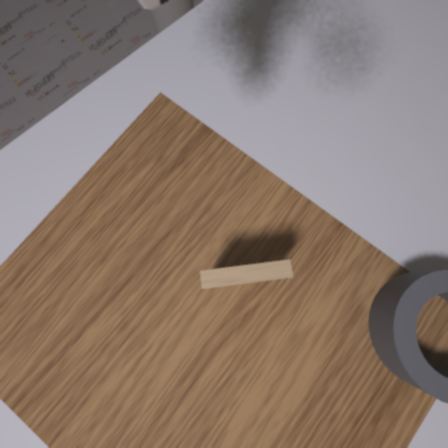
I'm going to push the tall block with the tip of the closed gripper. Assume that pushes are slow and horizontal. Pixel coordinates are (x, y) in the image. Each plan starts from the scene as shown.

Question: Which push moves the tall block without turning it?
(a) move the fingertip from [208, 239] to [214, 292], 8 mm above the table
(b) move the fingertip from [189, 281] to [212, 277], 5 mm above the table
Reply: (b)

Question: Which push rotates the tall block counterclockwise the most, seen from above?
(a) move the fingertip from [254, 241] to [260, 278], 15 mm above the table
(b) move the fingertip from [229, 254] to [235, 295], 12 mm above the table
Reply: (b)
